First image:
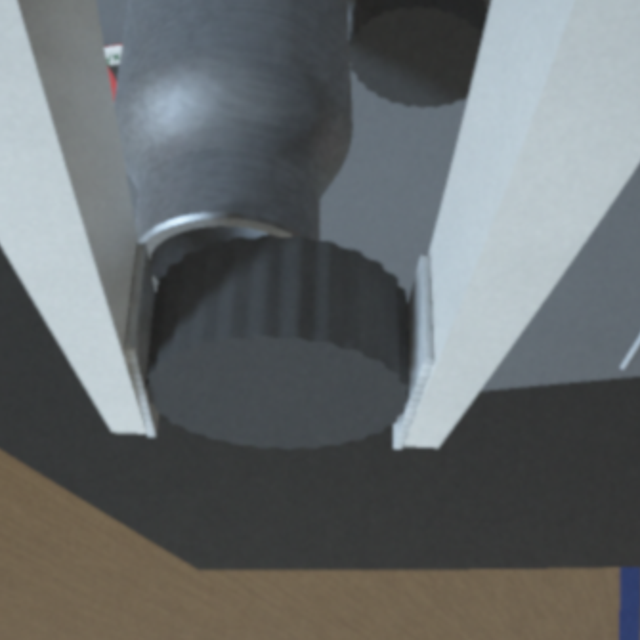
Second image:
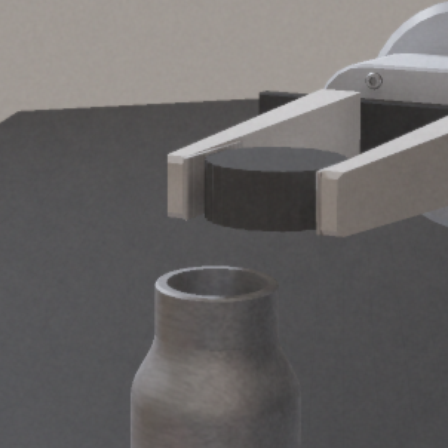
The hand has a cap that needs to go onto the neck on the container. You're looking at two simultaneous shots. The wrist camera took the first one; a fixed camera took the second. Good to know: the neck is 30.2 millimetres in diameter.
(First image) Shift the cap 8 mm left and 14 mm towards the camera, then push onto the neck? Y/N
No. That move goes the wrong way. Shift the cap 8 mm left and 14 mm away from the camera. Then guide it straight on.
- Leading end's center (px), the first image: (281,306)
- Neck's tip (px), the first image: (226,267)
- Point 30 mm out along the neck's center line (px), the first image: (218,442)
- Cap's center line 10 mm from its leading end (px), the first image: (278,369)
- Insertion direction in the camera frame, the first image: [0.04, -0.95, 0.31]
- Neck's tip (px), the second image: (217,281)
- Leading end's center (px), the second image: (276,216)
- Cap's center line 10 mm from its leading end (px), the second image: (276,176)
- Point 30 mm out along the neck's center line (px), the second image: (218,161)
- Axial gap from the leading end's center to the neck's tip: 15 mm
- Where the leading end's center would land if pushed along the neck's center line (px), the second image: (275,273)
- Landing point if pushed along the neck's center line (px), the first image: (282,220)
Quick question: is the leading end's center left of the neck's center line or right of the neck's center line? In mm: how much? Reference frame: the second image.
Right, 14 mm
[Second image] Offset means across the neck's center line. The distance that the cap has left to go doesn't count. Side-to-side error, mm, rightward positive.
14 mm
